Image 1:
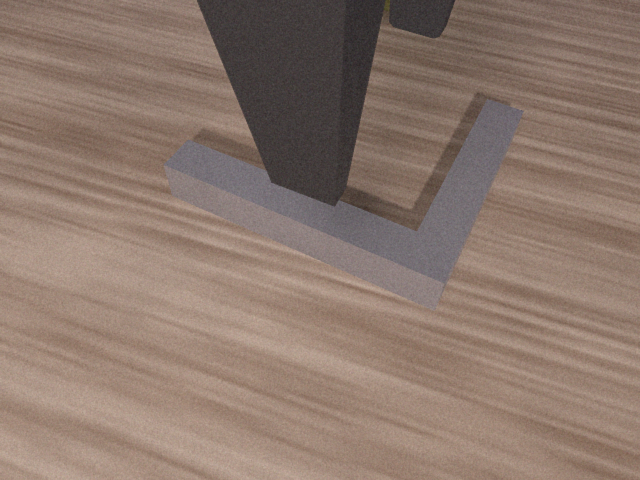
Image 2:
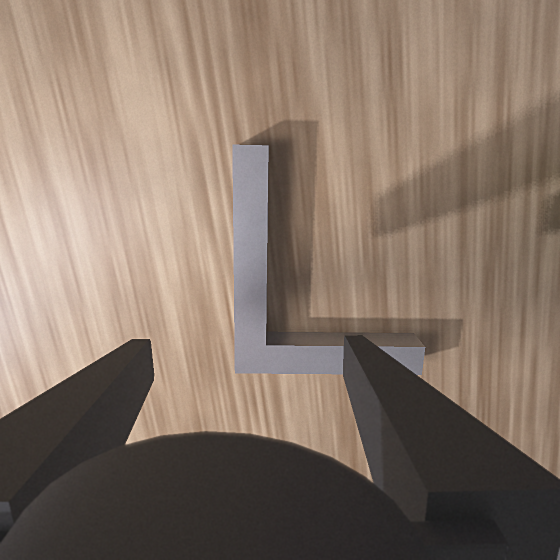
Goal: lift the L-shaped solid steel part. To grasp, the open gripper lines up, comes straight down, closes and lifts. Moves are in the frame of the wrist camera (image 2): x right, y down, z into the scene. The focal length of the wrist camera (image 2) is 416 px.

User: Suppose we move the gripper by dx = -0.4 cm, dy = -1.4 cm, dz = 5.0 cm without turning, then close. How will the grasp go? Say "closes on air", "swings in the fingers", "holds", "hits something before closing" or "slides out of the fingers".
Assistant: closes on air

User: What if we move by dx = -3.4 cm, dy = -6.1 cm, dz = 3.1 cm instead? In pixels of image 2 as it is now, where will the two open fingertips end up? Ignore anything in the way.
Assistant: (99, 215) and (260, 213)

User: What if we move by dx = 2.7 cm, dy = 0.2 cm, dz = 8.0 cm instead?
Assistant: (240, 336) and (367, 334)

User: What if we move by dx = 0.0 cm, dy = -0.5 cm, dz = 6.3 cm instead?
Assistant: (188, 327) and (325, 325)

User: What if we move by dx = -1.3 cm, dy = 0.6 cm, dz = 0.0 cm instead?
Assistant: (120, 373) and (311, 370)
